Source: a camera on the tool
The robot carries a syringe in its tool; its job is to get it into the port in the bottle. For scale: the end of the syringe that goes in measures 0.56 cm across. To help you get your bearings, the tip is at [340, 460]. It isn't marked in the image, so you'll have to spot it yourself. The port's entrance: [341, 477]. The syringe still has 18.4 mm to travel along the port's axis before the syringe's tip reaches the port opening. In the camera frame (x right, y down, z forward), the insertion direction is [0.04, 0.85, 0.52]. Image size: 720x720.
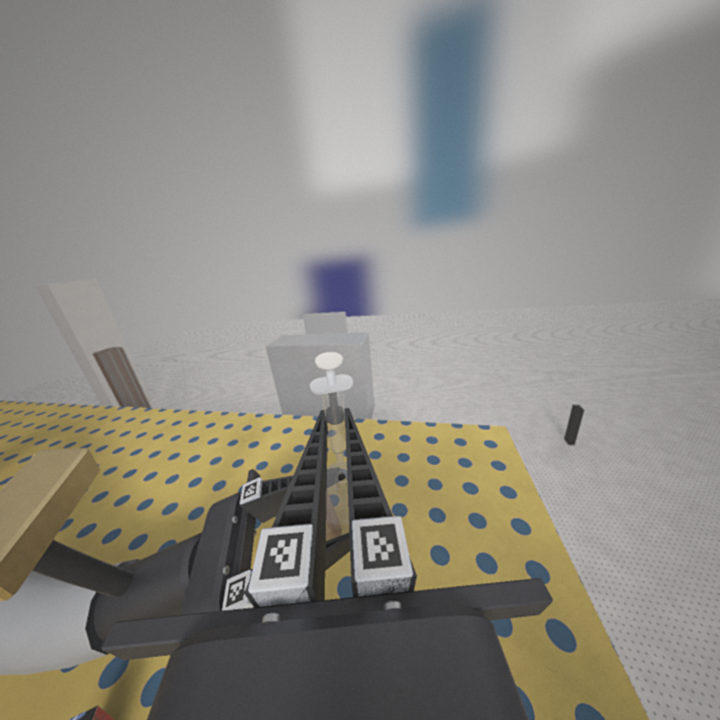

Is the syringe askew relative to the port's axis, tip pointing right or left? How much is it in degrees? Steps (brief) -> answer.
Tip at [340, 460]
50 mm back along its center line: [333, 403]
If it were straight, that would be at [333, 403]
The difference has a component of 0.0 px left
At about 1.78 px/mm, that's 0.0 / 1.78 = 0.0 mm
Its back end leans asin(0.0 / 50) = 0° that way
Answer: 0 degrees

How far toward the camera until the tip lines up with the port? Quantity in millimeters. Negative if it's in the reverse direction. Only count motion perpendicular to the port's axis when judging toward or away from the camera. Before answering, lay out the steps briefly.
Tip at [340, 460], port at [341, 477]
Gap along the axis ≈ 18.4 mm
Pushed straight in, it lands at [341, 477]
Its miss has a component of 0.0 px away from the camera
Scale that way ≈ 1.29 px/mm
Offset = 0.0 / 1.29 = 0.0 mm
Answer: 0.0
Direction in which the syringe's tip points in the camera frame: [0.04, 0.85, 0.52]
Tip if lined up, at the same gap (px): [340, 460]
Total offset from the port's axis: 0.0 mm
